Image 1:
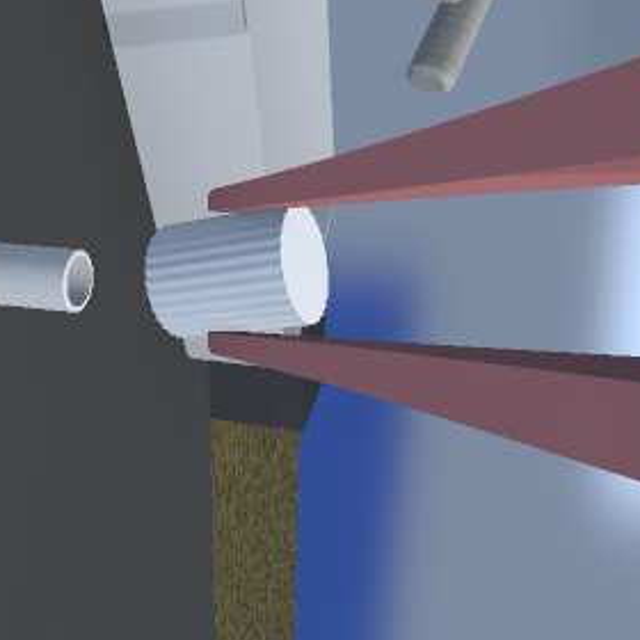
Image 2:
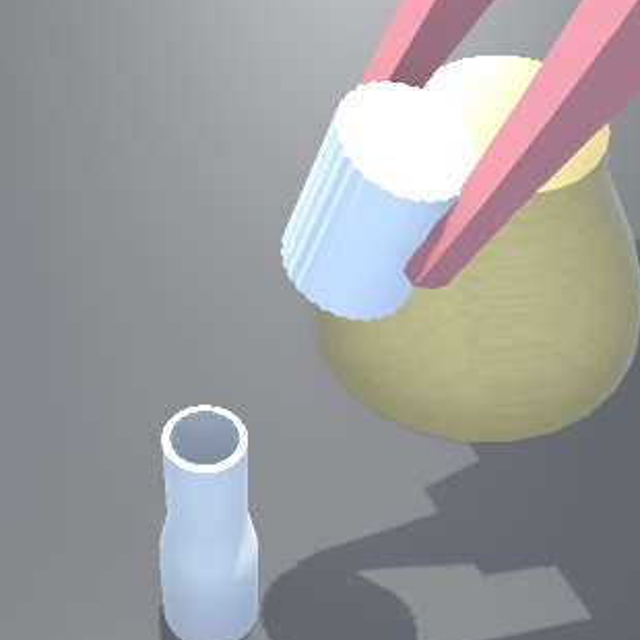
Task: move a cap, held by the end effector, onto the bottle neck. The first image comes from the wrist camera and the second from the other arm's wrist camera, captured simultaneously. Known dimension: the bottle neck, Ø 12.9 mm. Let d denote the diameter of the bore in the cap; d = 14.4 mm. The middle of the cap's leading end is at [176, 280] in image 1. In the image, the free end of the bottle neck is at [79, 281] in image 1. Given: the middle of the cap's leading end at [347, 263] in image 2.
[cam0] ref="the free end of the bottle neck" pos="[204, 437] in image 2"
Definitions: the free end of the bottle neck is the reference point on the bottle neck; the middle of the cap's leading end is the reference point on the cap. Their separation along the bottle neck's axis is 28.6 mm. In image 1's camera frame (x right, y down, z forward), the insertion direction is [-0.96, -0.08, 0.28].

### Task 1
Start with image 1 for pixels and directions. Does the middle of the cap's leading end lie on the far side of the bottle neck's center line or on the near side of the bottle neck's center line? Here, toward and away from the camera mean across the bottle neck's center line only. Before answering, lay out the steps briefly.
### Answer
Image 1: leading end at [176, 280], bottle neck at [79, 281]
Image 2: leading end at [347, 263], bottle neck at [204, 437]
Let g be the gap along the axis, d the offset away from image 1's camera, and s the offset downward in image 1
s ≈ -1.7 mm
In image 1 it looks 15.9 mm out along the axis: 0.89 g + 0.45 d = 15.9
In image 2 it looks 20.3 mm across the axis (right is positive): -0.93 d - 0.36 s = 20.3
Solving: g = 28.6 mm, d = -21.2 mm
So: near side
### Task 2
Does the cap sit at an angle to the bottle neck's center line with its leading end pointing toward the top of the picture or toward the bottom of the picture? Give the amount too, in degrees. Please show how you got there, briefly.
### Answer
Leading end at [176, 280]
20 mm back along its center line: [286, 265]
If it were straight, that would be at [294, 291]
The difference has a component of 23.9 px toward the top of the picture
At about 6.35 px/mm, that's 23.9 / 6.35 = 3.8 mm
Its rear end leans asin(3.8 / 20) = 11° that way, so its leading end points toward the bottom of the picture
So: 11 degrees down
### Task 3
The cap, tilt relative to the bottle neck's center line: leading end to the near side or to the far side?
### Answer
far side
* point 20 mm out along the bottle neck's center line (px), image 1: [171, 289]
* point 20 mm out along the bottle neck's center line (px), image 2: [201, 344]
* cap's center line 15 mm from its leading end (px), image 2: [385, 187]
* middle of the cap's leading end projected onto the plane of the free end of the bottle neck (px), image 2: [336, 403]
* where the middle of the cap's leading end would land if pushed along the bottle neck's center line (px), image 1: [25, 267]
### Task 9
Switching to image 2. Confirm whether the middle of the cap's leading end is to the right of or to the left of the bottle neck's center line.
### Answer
right
